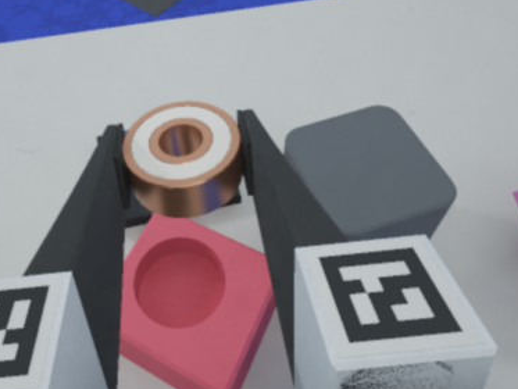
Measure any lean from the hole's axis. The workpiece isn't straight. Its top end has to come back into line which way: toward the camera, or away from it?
toward
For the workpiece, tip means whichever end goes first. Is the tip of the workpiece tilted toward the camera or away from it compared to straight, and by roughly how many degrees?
Toward the camera, 7°
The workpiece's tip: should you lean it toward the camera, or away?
away
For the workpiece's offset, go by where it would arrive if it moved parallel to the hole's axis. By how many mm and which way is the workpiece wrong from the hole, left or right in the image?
7.4 mm right
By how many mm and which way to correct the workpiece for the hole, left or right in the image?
7.4 mm left
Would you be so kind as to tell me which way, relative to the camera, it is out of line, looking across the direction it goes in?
Away from the camera
